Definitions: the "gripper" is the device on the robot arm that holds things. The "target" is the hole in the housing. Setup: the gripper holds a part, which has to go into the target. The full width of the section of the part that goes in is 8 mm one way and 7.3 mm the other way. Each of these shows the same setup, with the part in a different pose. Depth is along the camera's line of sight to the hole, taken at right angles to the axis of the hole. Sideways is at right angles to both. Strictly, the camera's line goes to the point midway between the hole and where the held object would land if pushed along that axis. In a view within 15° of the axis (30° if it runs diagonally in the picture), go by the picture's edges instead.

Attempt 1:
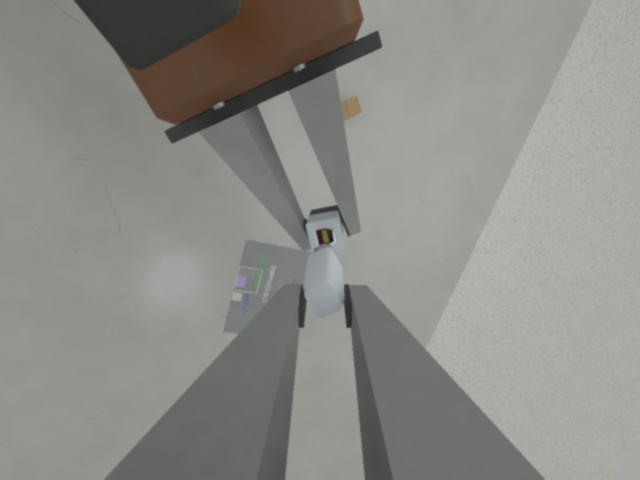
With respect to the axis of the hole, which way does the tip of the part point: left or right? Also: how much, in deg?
1 degree left

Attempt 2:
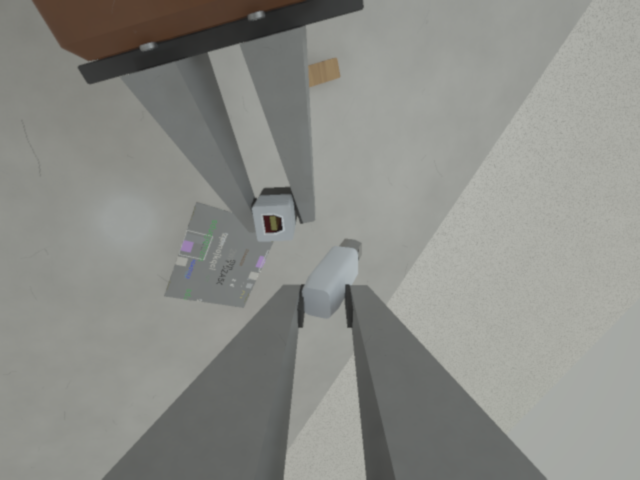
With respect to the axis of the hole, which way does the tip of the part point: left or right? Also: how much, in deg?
22 degrees right

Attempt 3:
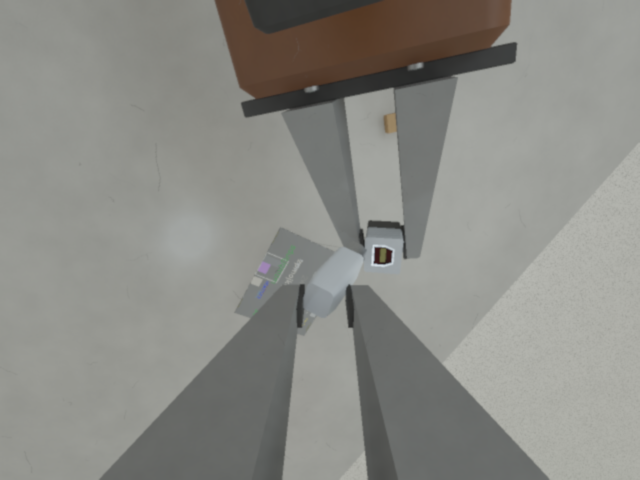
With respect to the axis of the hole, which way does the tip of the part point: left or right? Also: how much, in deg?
13 degrees right

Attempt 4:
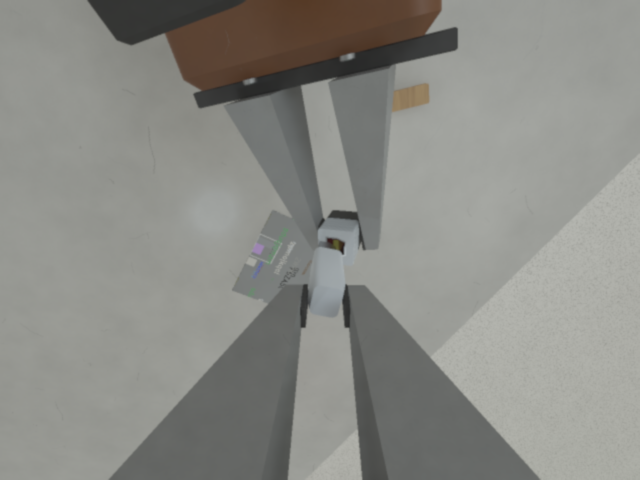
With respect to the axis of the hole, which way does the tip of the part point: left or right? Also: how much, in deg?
11 degrees left

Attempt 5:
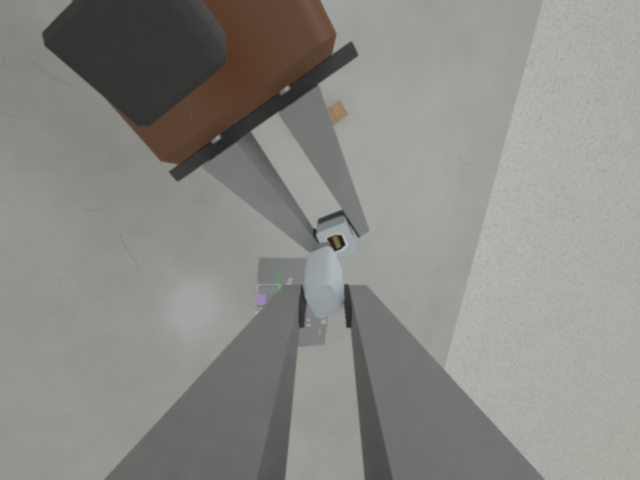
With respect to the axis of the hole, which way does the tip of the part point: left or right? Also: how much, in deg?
0 degrees

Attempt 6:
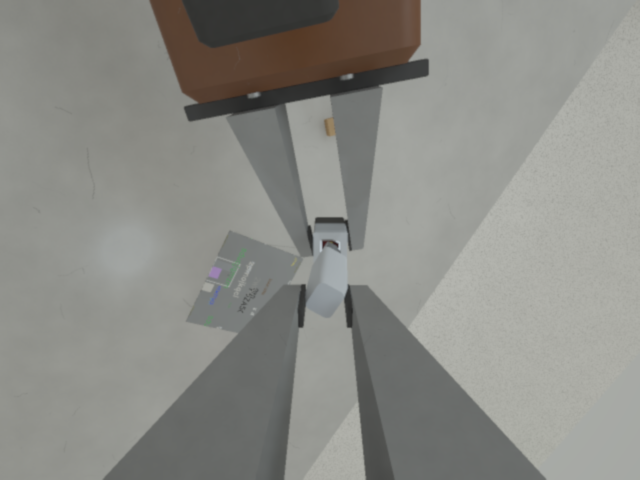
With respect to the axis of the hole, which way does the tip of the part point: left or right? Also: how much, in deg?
3 degrees right

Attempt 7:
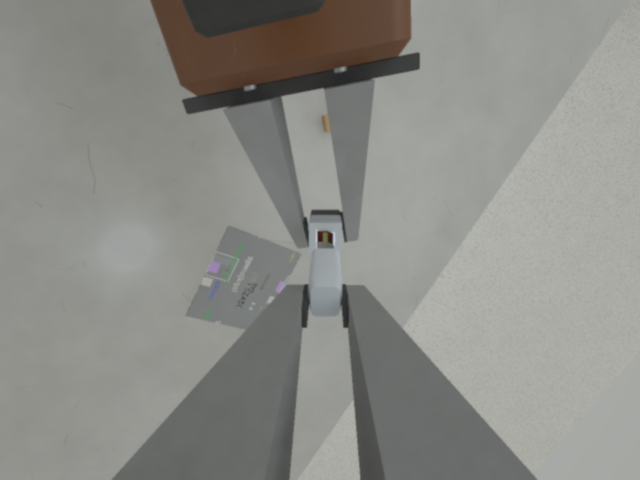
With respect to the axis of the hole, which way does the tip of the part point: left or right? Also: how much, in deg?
0 degrees

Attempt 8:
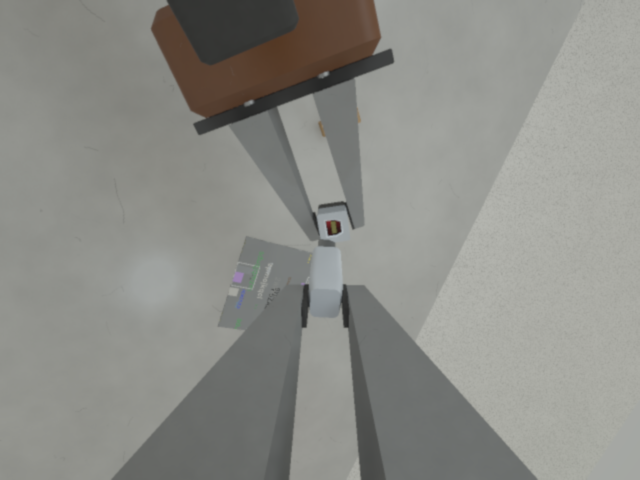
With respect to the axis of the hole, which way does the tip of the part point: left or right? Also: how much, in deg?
1 degree right
